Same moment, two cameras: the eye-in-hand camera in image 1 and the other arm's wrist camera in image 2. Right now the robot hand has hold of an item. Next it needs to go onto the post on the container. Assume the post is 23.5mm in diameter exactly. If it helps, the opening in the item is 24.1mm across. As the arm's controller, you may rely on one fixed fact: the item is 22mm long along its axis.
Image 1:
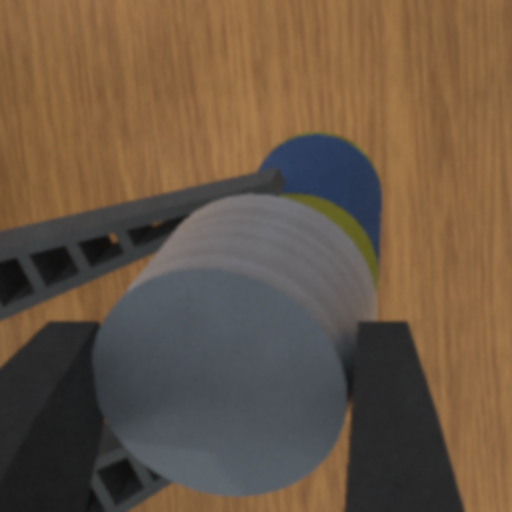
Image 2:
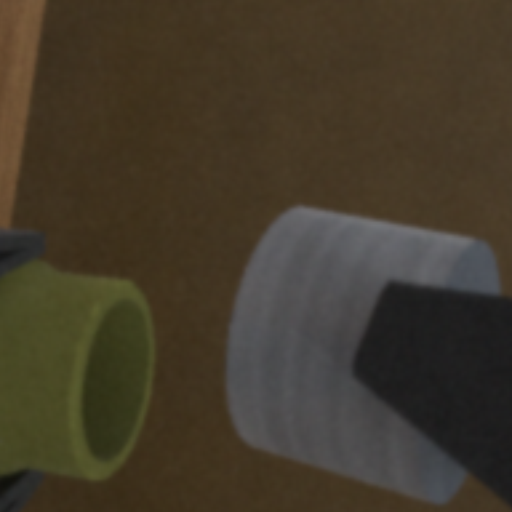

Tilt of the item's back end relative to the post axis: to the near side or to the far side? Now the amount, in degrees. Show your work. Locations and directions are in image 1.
If it were straight, the item would be seen about 20° from end-on
It's seen about 29° from end-on
Its back end leans 29 - 20 = 9° to the far side, so its leading end points to the near side
Answer: far side, 9 degrees
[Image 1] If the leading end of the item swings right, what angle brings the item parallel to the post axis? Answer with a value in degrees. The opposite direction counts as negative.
-5
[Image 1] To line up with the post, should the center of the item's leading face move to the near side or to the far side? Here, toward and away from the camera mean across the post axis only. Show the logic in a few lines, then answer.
Image 1: leading end at [266, 298], post at [284, 311]
Image 2: leading end at [282, 324], post at [117, 378]
Let g be the gap along the axis, d the offset away from image 1's camera, and s the offset to the right in image 1
s ≈ -2.8 mm
In image 1 it looks -0.9 mm out along the axis: 0.34 g + 0.94 d + 0.02 s = -0.9
In image 2 it looks 18.6 mm out along the axis: 0.91 g - 0.14 d + 0.38 s = 18.6
Solving: g = 20.3 mm, d = -8.3 mm
Answer: far side
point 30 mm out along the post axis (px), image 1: [260, 393]
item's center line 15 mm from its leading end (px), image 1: [235, 355]
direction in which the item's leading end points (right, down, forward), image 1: [0.13, -0.41, 0.90]
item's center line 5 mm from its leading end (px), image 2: [320, 333]
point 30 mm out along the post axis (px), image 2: [355, 412]
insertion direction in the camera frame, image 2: [-0.94, -0.01, 0.35]
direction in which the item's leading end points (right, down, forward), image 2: [-0.86, -0.07, 0.50]
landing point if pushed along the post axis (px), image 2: [129, 306]
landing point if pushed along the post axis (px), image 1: [281, 253]
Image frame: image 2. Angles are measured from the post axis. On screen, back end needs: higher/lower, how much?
Higher, 7°
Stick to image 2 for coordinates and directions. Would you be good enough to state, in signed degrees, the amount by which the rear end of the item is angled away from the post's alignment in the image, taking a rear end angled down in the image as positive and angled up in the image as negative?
+7°
